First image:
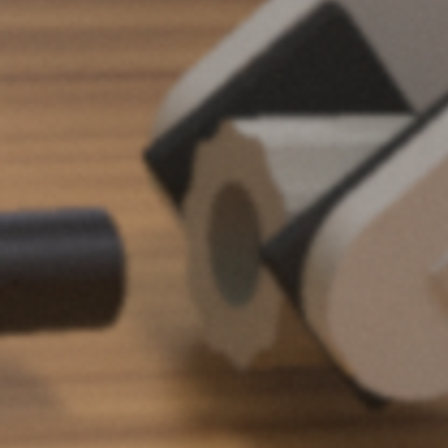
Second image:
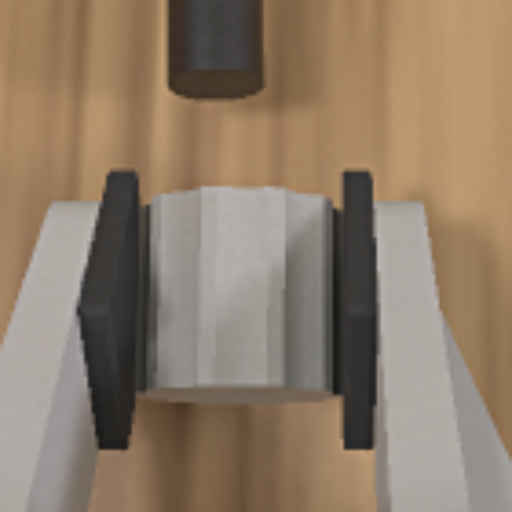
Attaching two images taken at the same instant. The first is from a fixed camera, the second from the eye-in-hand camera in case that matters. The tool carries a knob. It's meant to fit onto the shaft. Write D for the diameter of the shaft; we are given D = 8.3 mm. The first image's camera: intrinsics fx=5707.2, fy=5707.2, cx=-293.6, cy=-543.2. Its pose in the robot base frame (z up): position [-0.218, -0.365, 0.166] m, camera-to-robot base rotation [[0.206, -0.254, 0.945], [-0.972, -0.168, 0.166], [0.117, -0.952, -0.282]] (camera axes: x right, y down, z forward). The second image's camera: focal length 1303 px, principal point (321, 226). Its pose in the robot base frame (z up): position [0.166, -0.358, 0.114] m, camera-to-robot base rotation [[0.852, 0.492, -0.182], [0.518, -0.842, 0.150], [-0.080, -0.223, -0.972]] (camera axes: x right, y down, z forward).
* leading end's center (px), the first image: (235, 244)
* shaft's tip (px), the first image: (99, 267)
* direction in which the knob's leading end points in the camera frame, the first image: [-0.94, -0.02, -0.35]
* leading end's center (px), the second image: (241, 210)
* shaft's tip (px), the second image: (216, 85)
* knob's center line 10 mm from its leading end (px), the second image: (239, 331)
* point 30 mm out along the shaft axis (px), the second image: (223, 444)
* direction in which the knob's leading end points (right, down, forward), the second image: [0.00, -0.98, 0.22]
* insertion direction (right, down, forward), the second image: [-0.04, -0.97, 0.23]
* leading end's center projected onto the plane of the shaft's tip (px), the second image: (238, 83)
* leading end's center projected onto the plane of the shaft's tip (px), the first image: (88, 252)
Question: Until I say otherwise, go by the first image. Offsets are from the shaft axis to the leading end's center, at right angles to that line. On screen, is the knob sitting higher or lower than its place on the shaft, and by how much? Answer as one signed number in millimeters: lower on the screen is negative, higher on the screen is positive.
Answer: +1.0 mm
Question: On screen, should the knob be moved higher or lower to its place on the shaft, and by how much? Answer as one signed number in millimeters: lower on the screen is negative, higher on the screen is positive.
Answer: -1.0 mm
